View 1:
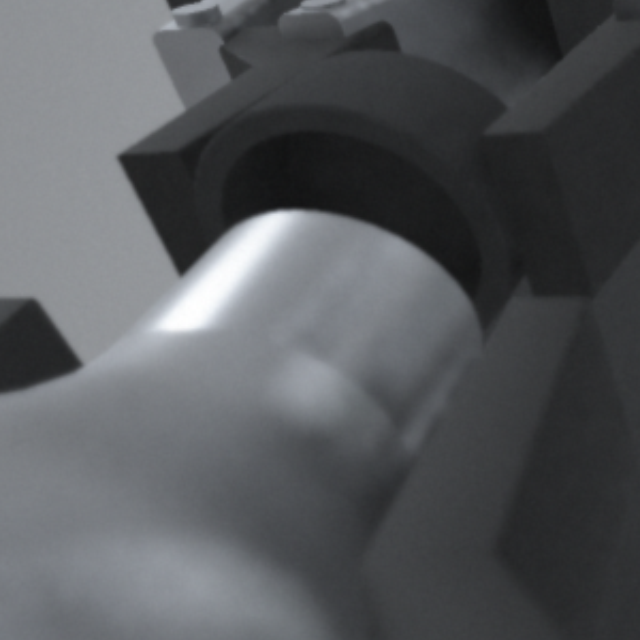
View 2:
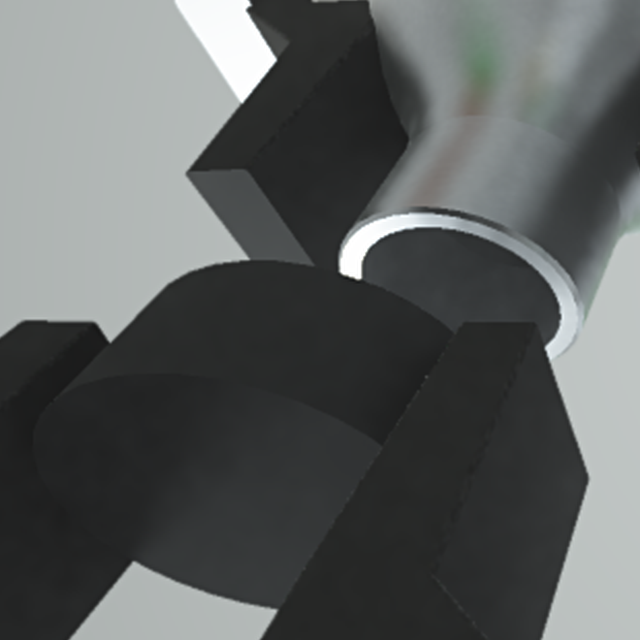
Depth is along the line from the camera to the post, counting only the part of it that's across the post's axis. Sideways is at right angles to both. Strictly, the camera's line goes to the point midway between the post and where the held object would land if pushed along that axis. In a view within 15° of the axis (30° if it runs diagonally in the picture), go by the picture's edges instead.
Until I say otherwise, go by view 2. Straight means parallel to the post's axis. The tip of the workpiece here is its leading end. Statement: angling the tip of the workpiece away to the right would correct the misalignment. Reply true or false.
false
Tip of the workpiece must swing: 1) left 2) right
1
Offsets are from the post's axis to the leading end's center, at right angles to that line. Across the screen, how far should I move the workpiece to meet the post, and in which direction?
5.1 mm to the right
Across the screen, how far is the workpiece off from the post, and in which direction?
5.1 mm to the left
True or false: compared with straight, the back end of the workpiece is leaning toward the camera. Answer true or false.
true
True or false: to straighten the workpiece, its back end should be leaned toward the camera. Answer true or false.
false
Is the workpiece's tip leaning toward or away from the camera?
It's leaning away from the camera.
